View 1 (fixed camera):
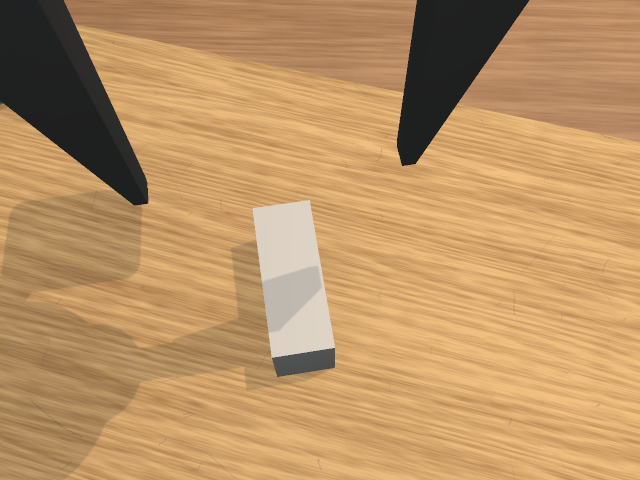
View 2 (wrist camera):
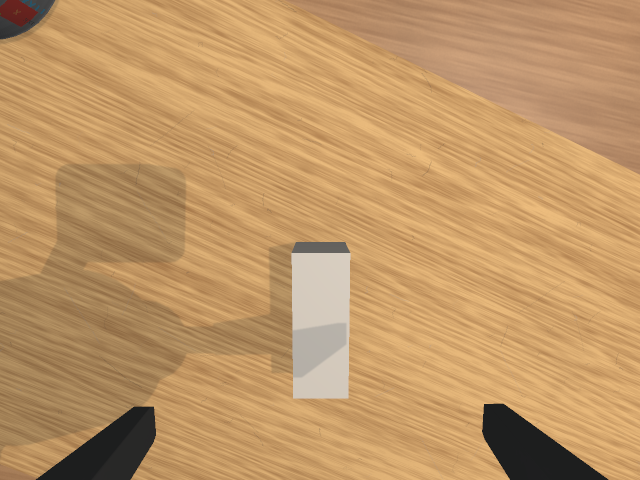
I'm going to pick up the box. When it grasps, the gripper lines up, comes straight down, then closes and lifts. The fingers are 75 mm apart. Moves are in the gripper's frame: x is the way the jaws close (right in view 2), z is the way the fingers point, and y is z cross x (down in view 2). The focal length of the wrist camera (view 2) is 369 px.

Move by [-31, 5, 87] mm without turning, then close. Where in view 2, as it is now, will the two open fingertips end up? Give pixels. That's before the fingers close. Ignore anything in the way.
[171, 312] and [333, 311]

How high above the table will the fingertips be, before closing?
7 mm

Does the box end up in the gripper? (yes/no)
no
